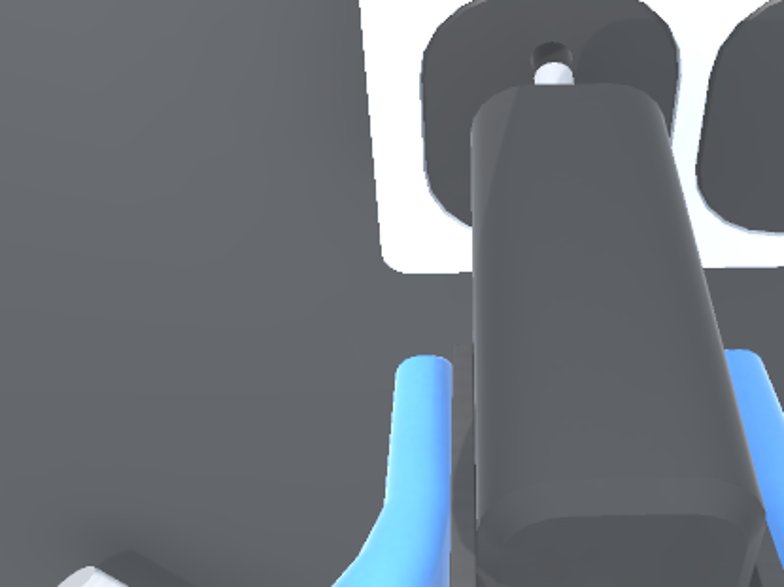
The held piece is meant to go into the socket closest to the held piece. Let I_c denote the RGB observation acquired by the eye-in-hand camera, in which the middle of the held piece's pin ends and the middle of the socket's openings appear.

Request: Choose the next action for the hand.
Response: It's lined up and straight, so guide it straight in.
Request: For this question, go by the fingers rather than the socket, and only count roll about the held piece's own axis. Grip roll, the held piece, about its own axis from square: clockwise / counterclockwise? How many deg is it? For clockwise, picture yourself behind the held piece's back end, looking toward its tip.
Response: 0 degrees
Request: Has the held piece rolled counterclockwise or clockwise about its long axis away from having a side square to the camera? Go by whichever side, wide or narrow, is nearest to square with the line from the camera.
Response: Clockwise
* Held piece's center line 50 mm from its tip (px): [593, 522]
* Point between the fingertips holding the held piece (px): [576, 386]
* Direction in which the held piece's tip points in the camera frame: [-0.02, -0.61, 0.79]
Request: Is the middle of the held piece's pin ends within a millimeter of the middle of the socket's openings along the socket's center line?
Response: No
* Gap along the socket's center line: 3.1 mm
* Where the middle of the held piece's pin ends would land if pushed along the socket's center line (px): [548, 126]
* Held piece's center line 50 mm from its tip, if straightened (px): [593, 522]
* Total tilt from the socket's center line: 0 degrees
